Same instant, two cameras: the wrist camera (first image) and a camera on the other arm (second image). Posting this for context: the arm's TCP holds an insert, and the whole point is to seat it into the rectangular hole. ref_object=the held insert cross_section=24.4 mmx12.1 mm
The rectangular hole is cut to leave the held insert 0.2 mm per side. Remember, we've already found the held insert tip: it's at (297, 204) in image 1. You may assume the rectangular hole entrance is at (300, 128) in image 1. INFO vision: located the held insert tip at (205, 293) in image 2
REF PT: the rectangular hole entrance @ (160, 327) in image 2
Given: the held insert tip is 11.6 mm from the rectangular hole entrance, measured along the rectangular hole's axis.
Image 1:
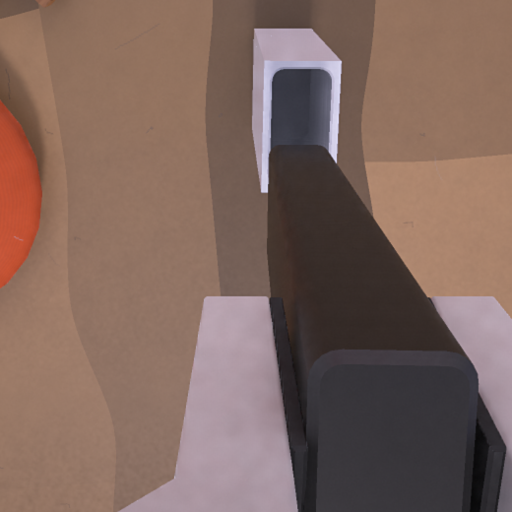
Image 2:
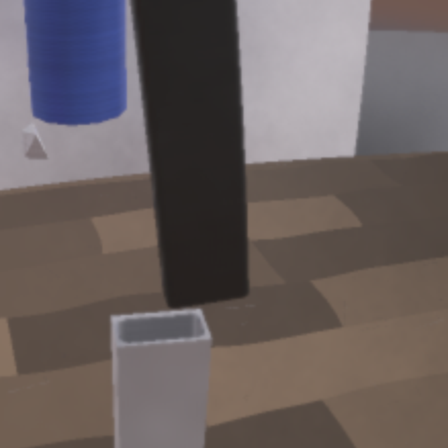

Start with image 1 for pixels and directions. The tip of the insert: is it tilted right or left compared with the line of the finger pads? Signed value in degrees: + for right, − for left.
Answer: +3

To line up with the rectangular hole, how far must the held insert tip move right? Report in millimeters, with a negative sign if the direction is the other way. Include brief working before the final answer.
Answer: Tip at (297, 204), rectangular hole at (300, 128)
Gap along the axis ≈ 11.6 mm
Pushed straight in, it lands at (293, 188)
Its miss has a component of 5.2 px left
Scale that way ≈ 4.72 px/mm
Offset = 5.2 / 4.72 = 1.1 mm
So: +1.1

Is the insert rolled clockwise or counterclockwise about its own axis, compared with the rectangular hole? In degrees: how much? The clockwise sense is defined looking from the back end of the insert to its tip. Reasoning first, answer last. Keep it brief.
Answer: Across its tip, its midline runs from (271, 204) to (323, 204)
Matched to the rectangular hole, that would run from (271, 203) to (323, 204)
So it's rolled about 0°
So: 0°

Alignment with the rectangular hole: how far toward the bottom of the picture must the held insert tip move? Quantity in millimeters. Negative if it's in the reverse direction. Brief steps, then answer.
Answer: Tip at (297, 204), rectangular hole at (300, 128)
Gap along the axis ≈ 11.6 mm
Pushed straight in, it lands at (293, 188)
Its miss has a component of 60.4 px toward the bottom of the picture
Scale that way ≈ 4.59 px/mm
Offset = 60.4 / 4.59 = 13.2 mm
So: -13.2

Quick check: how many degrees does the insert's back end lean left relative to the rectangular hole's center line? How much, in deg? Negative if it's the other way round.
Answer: +1

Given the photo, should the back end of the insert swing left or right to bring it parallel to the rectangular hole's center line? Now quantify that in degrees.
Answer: Right, 1°

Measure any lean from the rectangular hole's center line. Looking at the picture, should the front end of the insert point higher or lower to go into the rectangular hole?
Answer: higher

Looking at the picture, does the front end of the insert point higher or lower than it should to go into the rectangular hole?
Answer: lower

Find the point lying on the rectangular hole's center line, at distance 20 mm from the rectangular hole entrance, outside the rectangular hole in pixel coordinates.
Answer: (309, 150)

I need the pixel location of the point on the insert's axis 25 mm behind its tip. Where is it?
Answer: (305, 231)

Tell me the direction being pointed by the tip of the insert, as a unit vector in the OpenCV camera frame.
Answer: [0.04, -0.20, 0.98]

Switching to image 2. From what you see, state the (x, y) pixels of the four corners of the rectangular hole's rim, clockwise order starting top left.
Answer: (117, 319), (196, 312), (204, 335), (121, 342)

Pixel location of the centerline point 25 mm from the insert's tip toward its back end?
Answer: (200, 219)

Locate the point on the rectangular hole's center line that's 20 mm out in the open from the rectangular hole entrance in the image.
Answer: (161, 270)

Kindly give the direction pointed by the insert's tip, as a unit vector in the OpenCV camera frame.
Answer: [0.13, 0.77, 0.63]

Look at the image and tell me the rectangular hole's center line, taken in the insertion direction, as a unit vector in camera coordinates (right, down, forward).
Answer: [0.03, 0.80, 0.60]

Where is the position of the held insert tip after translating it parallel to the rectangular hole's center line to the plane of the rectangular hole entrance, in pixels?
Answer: (203, 325)

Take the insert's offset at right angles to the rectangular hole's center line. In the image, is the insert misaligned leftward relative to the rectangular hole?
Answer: No
